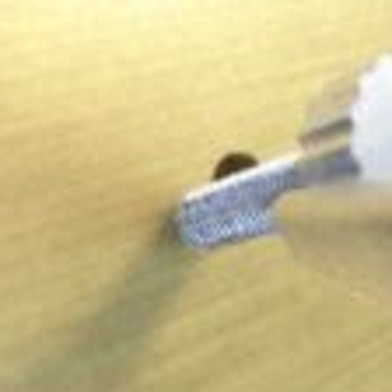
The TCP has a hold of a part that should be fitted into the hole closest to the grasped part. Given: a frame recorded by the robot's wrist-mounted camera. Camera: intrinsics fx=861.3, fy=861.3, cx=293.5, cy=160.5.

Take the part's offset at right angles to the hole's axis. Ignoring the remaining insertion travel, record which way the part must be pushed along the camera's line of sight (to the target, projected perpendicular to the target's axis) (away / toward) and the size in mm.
Away, 9 mm
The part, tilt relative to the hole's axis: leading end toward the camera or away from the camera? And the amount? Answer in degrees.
0°
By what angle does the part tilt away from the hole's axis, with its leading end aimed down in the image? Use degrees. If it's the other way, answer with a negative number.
7
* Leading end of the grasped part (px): (203, 220)
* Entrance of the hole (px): (240, 185)
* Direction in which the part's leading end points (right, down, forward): [-0.59, 0.21, 0.78]
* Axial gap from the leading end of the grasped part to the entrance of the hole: 2 mm
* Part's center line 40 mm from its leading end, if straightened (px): (376, 209)
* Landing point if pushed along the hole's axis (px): (197, 221)
